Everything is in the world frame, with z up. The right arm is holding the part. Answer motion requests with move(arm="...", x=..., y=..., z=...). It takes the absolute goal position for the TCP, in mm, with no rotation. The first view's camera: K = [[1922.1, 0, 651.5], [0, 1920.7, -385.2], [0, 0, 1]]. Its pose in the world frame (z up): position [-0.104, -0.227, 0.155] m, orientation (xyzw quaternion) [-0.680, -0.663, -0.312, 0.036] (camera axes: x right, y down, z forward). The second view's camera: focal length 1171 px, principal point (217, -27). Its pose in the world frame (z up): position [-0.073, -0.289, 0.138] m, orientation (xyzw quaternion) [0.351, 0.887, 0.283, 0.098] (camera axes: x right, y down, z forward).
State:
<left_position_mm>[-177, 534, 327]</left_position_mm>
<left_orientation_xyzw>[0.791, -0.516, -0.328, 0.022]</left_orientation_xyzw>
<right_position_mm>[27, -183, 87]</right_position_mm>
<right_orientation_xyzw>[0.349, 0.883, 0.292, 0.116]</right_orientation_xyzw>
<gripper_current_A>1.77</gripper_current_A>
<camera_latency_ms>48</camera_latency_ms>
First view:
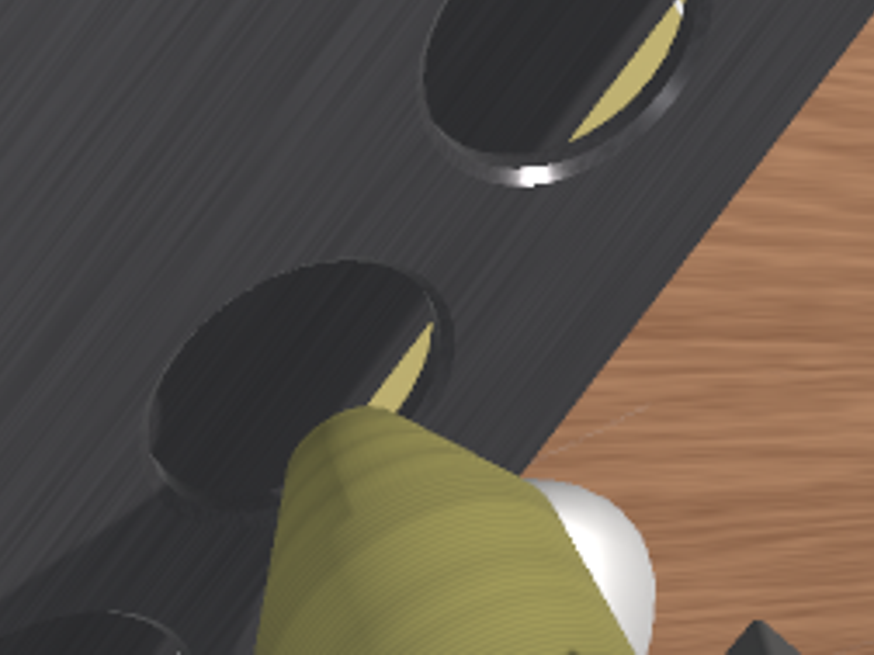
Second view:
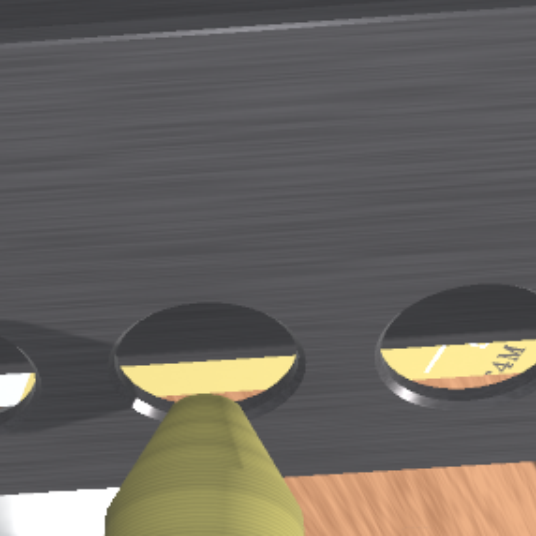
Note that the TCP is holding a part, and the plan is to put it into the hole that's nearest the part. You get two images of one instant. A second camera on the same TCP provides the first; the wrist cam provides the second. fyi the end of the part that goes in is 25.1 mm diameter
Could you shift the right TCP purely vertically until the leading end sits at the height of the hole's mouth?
move(arm="right", x=27, y=-183, z=81)
